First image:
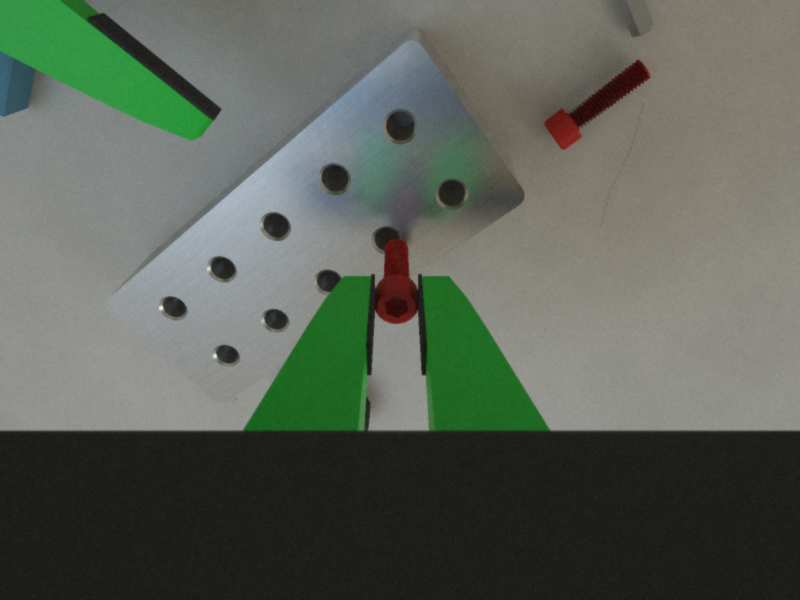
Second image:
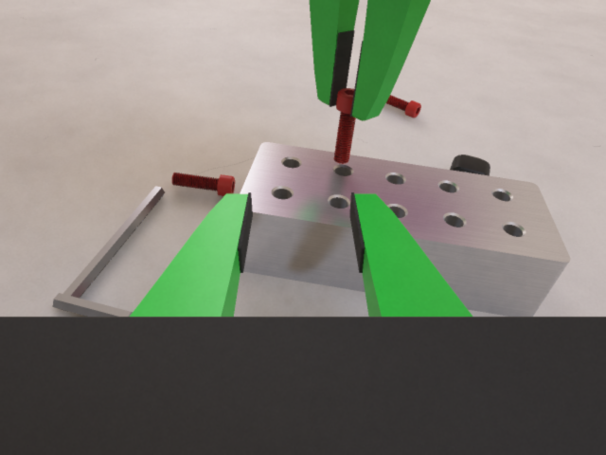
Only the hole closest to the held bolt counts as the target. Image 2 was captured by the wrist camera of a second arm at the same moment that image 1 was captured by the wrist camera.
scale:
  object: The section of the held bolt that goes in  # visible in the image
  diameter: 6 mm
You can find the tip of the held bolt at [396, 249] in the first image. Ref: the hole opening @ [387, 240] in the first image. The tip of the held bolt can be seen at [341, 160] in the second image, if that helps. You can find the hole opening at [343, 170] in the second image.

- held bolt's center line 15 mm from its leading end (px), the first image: [396, 279]
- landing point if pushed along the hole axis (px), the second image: [340, 166]
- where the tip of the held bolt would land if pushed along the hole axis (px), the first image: [397, 244]
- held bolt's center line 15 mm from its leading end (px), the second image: [346, 123]
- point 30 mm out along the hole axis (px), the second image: [356, 96]
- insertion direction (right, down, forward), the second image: [-0.09, 0.76, 0.64]
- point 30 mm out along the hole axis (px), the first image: [378, 300]
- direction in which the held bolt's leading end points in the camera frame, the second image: [-0.08, 0.80, 0.60]

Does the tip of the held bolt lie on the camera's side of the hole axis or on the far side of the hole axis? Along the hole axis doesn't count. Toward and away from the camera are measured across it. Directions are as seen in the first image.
far side

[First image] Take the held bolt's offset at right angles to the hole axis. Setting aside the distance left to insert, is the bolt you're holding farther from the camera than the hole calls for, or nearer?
Farther

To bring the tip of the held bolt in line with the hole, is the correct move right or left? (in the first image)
left

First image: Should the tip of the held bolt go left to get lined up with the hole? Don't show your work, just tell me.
yes

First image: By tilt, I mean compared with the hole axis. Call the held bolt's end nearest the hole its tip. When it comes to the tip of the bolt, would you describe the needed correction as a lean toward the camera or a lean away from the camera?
Away

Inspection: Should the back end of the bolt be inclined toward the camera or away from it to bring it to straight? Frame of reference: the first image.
The back end should be inclined 1.8° toward the camera.
